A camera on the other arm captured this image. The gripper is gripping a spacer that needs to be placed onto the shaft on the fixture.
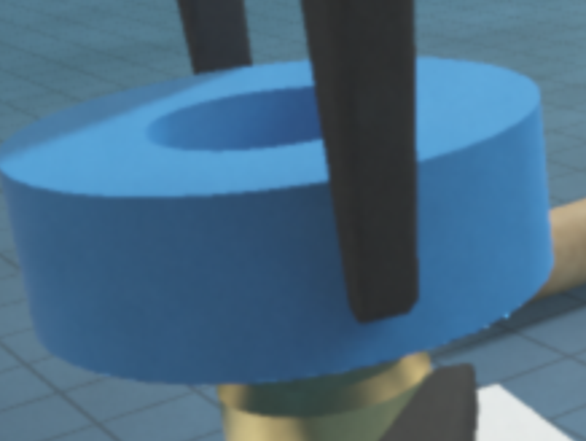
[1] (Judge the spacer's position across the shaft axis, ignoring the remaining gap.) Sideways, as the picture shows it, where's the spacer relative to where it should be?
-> Too far left

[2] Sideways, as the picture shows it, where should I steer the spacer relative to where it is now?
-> Further right

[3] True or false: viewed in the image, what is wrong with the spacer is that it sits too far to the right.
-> False
